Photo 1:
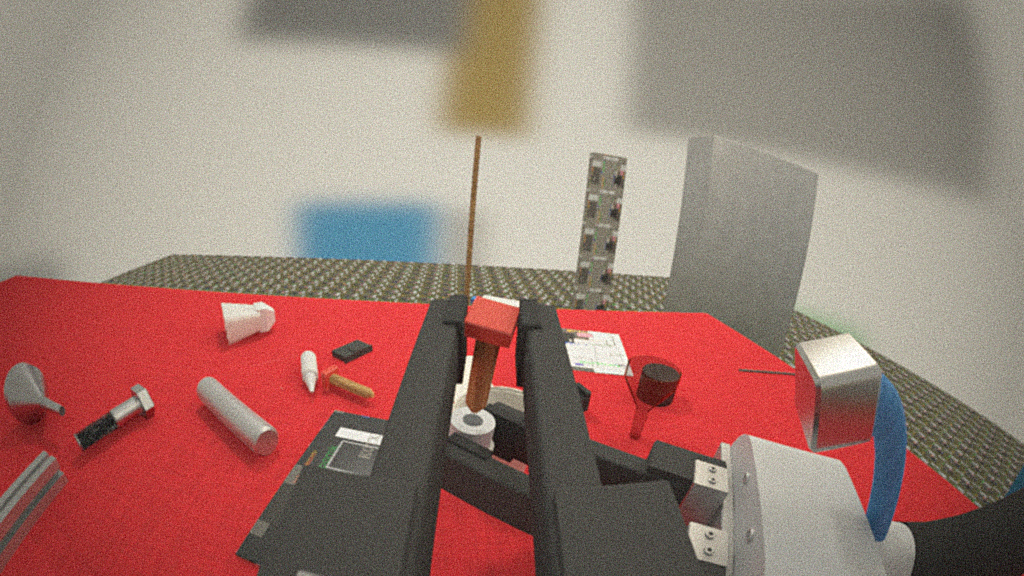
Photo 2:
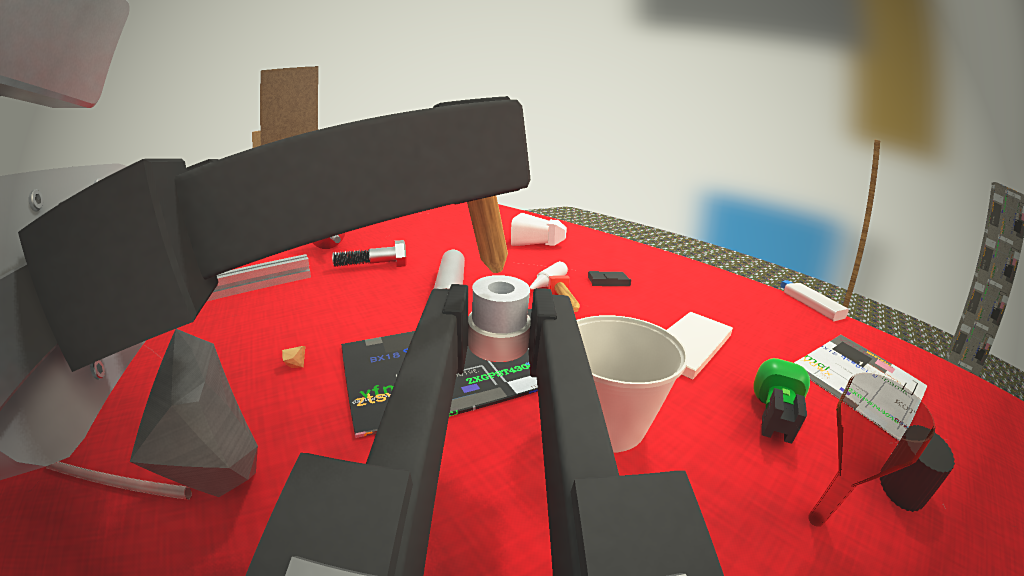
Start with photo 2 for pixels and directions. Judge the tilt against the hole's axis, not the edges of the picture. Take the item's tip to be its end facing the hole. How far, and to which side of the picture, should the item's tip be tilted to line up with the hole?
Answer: 13° to the left
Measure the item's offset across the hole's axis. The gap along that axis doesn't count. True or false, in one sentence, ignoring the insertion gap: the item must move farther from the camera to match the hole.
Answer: True, it must move farther from the camera.
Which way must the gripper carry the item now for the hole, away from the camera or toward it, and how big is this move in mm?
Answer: Away from the camera, 1 mm.
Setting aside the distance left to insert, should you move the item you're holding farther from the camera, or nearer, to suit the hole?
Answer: Farther
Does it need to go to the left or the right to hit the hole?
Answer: right
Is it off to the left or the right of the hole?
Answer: left
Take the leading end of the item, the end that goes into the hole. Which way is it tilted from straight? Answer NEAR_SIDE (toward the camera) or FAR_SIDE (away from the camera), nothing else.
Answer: FAR_SIDE
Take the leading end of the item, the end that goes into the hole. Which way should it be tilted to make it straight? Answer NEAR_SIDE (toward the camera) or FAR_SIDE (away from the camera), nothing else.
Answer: NEAR_SIDE
